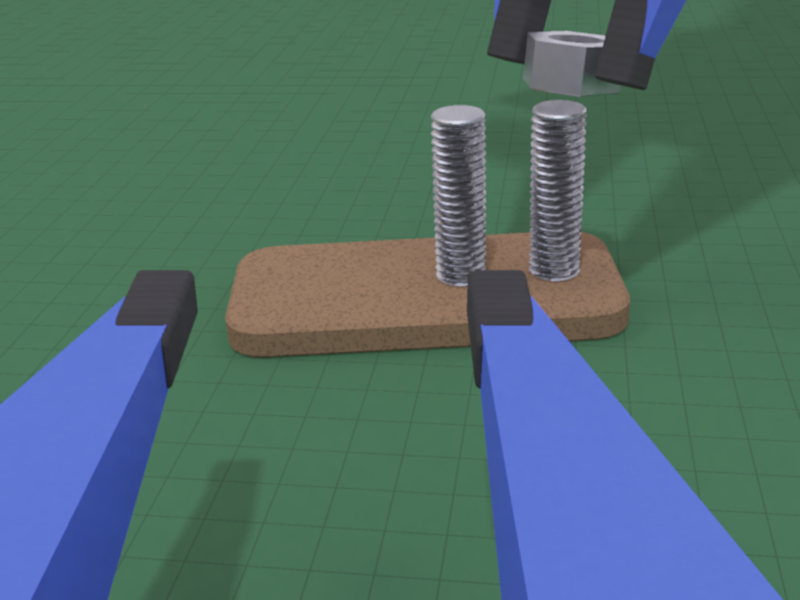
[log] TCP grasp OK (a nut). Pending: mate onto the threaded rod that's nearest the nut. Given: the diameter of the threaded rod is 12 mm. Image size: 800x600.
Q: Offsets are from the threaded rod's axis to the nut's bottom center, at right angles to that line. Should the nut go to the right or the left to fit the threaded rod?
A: It should go to the left.
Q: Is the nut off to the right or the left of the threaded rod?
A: It's off to the right.
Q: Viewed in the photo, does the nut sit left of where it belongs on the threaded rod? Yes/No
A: No
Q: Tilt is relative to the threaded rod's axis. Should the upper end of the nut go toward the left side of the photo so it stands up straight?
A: Yes
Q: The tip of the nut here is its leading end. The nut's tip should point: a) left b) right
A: b
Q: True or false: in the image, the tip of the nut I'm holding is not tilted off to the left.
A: False
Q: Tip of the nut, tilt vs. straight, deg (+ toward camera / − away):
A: 7°
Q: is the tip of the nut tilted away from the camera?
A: no
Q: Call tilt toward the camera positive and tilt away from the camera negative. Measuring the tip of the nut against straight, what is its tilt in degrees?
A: +7°
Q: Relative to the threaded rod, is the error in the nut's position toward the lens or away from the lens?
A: Away from the lens
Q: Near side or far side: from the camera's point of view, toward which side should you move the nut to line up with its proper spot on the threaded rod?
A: Near side
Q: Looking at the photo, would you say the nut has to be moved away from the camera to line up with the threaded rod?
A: No
